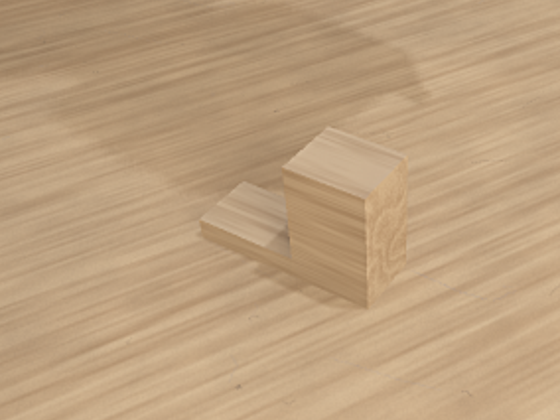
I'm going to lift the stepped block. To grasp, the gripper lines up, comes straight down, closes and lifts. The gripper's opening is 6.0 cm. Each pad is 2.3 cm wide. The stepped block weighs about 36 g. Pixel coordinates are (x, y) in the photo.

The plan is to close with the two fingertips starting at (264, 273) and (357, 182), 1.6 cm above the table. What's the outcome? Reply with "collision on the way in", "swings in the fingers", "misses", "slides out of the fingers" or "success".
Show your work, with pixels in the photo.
Way in: clear.
The fingers overlap it by 3.6 cm from their tips.
Width at the pads: 2.7 cm
Once gripped, the pads press on it head-on.
Weight: about 36 g
Center of mass: (331, 220), 0.6 cm horizontally from the middle of where it's gripped
The pads can hold that.
Answer: success
